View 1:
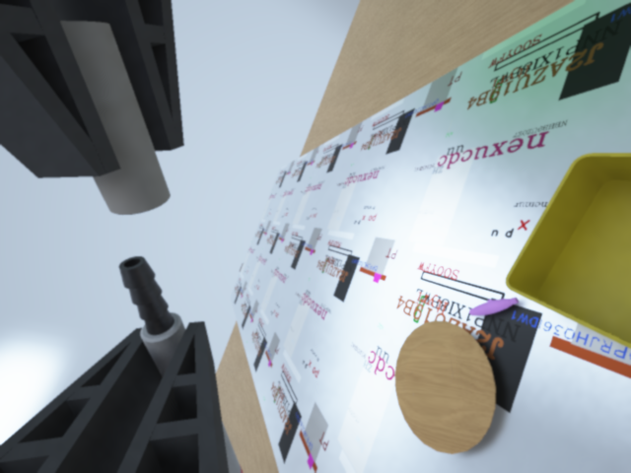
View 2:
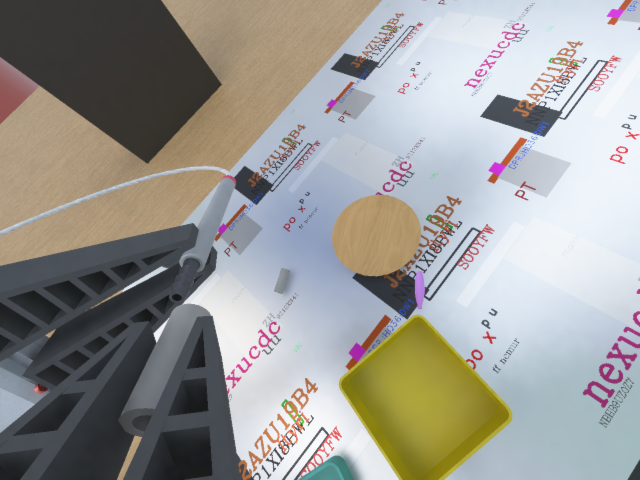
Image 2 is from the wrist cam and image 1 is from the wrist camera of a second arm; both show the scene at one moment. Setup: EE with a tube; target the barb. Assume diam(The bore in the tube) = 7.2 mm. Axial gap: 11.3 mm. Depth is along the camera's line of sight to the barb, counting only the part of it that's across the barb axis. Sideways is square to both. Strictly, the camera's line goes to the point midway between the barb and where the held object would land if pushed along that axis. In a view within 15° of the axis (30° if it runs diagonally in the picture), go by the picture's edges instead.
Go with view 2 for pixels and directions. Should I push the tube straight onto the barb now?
No. Tilt the tube's back end 2° right, pivoting on its leading end. Move the tube 7.0 mm left and 4.5 mm away from the camera. Then guide it straight on.
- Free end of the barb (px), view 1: (132, 262)
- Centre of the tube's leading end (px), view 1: (141, 202)
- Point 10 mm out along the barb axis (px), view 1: (114, 224)
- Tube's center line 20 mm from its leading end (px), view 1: (101, 108)
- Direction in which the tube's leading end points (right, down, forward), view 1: [0.04, 0.83, 0.56]
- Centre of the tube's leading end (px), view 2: (192, 317)
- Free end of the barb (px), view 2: (176, 297)
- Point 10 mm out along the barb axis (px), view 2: (167, 318)
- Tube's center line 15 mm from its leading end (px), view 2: (176, 356)
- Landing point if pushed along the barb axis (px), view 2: (200, 294)
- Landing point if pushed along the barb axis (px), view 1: (157, 243)
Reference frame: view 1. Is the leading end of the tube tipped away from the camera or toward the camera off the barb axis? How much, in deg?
1° away
